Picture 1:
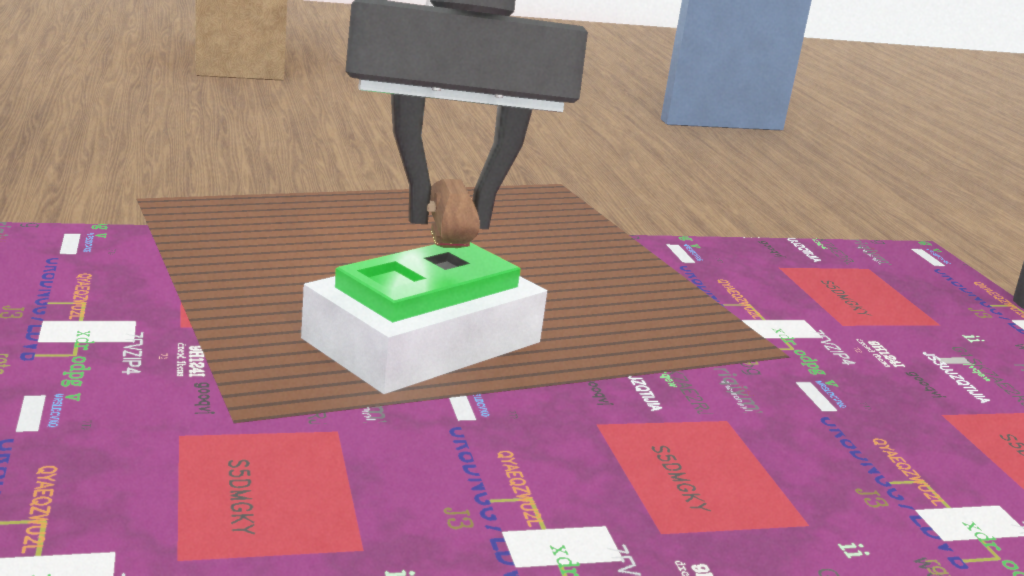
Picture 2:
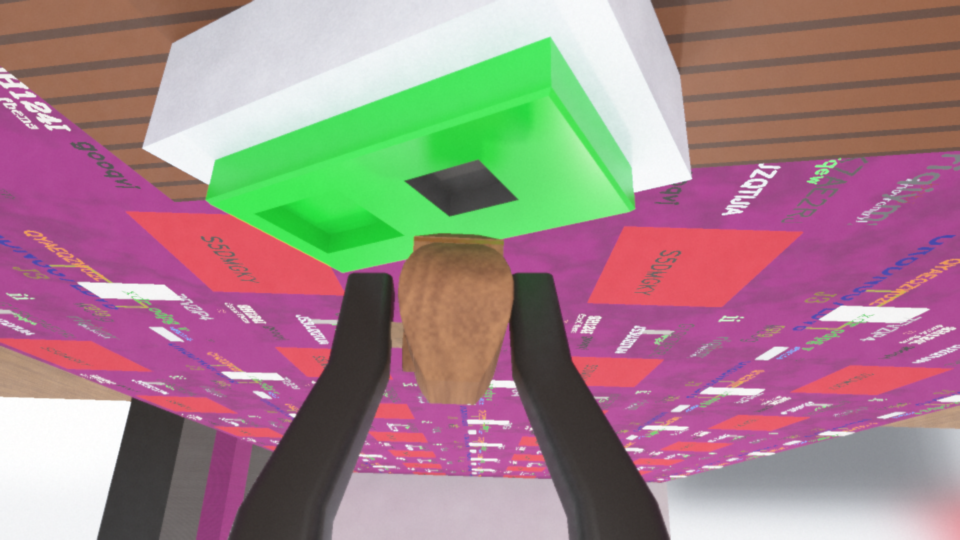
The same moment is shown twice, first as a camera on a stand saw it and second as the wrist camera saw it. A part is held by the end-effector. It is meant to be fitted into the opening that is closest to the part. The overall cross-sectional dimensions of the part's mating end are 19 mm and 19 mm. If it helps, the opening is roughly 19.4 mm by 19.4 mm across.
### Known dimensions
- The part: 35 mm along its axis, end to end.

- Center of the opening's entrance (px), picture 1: (446, 260)
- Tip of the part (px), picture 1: (449, 245)
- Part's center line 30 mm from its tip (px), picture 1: (454, 194)
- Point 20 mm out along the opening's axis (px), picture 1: (450, 227)
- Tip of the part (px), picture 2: (459, 241)
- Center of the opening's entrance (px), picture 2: (462, 190)
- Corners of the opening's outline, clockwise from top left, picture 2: (403, 180), (478, 159), (519, 199), (449, 216)
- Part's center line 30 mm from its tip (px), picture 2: (453, 370)
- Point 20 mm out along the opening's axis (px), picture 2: (458, 270)
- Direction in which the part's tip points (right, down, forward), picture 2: [0.03, -0.92, 0.38]
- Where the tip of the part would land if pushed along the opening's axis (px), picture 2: (461, 198)
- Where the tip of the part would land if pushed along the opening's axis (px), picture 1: (447, 263)

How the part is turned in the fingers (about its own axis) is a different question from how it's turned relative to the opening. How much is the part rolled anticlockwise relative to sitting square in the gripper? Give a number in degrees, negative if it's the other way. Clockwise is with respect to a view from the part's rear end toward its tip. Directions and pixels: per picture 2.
0.0

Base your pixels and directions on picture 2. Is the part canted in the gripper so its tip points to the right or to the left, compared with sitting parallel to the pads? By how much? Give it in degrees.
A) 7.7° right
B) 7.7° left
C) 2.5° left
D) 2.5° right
D

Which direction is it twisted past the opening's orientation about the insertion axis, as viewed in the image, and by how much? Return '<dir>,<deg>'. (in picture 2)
clockwise,32.0

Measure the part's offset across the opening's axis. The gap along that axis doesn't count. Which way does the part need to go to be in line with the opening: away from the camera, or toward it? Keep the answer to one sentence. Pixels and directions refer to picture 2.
It needs to go toward the camera.

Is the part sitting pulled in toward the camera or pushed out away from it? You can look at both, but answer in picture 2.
Pushed out away from the camera, 3.8 mm.
